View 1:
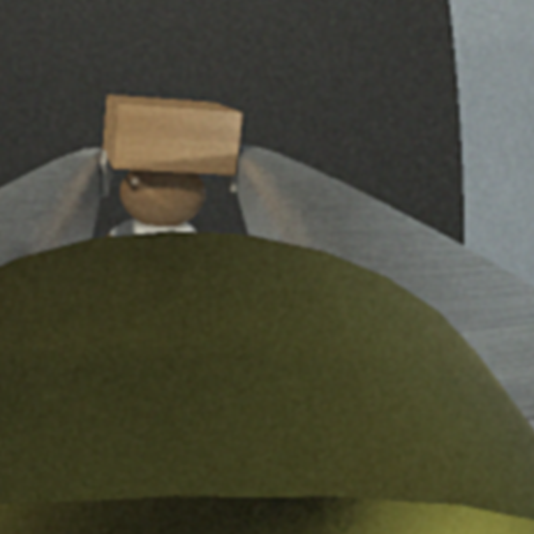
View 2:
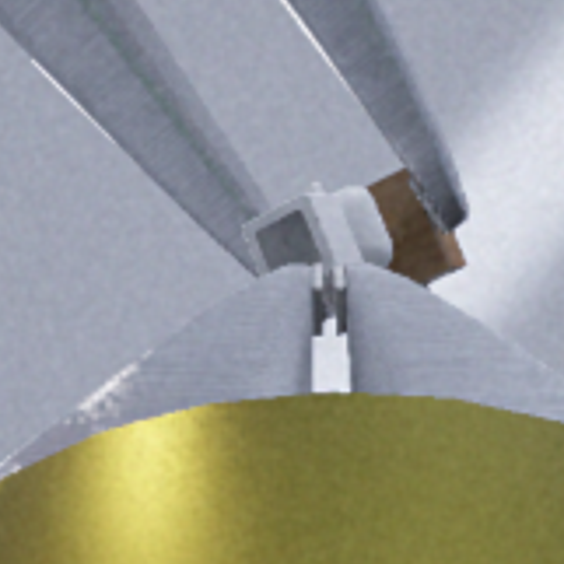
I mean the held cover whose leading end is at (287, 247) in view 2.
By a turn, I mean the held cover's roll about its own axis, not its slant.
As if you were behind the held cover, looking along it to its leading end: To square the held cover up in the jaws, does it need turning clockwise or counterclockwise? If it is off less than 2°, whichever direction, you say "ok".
clockwise
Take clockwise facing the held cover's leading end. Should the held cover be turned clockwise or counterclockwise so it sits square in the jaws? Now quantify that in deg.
11° counterclockwise
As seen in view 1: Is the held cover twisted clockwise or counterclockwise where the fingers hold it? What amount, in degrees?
11° counterclockwise
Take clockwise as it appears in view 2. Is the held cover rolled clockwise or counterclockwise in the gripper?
clockwise
